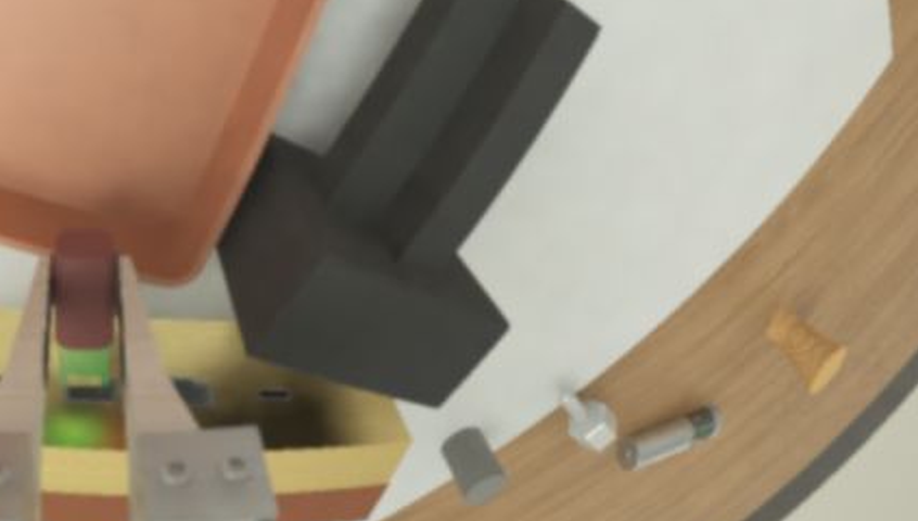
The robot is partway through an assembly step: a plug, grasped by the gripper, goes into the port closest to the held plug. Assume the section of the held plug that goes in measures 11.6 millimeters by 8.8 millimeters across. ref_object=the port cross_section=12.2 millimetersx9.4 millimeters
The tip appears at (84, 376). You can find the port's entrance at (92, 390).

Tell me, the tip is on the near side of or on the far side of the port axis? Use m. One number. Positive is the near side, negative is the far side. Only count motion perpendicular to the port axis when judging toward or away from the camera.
0.0024

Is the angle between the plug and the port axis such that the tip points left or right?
right

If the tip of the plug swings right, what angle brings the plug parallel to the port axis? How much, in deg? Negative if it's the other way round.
-6

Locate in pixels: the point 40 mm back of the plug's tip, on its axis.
(84, 249)

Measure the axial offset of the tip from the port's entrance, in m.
0.0070 m

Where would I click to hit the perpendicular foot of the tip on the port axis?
(95, 372)

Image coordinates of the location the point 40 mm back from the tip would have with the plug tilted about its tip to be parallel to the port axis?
(104, 250)

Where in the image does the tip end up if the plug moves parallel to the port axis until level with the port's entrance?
(81, 395)
